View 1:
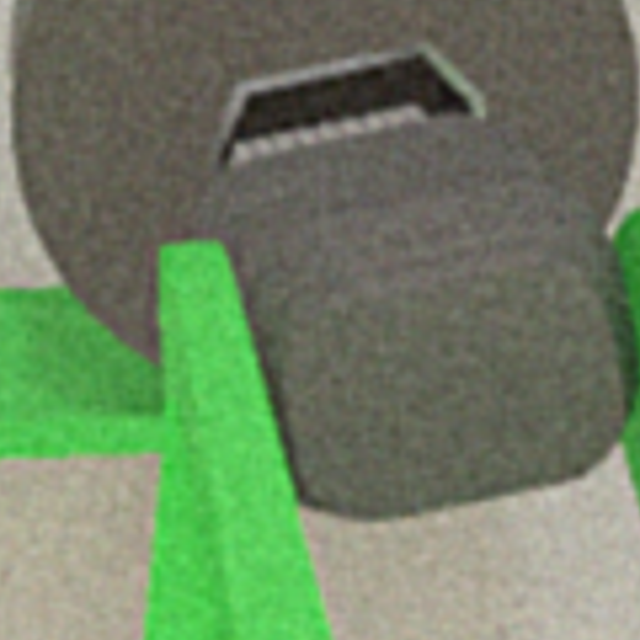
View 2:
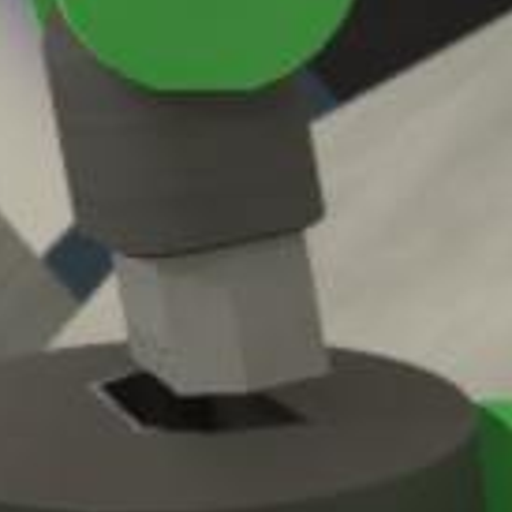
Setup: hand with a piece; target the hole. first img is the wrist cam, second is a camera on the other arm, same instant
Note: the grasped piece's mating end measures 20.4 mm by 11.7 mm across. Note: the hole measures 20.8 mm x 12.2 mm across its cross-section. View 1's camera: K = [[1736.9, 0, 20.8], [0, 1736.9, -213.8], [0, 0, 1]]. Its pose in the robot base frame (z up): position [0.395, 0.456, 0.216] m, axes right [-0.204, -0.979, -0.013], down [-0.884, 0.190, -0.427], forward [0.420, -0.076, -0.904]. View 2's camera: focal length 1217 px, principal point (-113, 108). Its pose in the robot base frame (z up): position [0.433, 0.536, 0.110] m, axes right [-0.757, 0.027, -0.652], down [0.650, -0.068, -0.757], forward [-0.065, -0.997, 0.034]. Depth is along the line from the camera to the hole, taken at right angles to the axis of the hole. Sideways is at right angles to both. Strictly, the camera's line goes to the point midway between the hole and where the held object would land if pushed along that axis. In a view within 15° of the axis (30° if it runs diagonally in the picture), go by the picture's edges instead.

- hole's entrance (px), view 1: (348, 143)
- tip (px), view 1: (339, 195)
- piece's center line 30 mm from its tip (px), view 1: (427, 349)
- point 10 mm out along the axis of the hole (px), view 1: (374, 193)
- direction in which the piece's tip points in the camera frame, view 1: [0.00, -0.08, 1.00]
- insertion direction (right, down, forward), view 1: [-0.02, -0.17, 0.98]
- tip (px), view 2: (217, 363)
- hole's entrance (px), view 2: (184, 397)
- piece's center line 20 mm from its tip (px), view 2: (176, 142)
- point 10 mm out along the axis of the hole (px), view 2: (174, 288)
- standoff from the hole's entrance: 3.3 mm
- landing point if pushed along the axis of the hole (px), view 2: (220, 399)
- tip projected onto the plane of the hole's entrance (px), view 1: (331, 179)

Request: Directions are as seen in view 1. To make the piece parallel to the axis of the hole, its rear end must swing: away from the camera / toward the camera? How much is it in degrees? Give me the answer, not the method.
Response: away, 5.1°

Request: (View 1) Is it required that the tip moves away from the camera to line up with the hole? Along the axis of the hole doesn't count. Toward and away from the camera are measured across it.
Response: no

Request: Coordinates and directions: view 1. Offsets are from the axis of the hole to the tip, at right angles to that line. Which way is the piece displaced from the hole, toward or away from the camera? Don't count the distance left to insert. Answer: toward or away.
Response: away

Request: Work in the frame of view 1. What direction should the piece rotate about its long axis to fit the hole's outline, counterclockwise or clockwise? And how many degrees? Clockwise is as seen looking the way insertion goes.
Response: counterclockwise, 0.5°

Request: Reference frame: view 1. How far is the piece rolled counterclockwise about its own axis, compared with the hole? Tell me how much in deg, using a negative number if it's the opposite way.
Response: -0.5

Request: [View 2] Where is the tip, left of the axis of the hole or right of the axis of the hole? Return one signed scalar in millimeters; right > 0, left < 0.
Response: +3.2

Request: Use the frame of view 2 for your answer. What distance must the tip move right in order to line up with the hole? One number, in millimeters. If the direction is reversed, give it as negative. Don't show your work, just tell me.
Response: -3.2
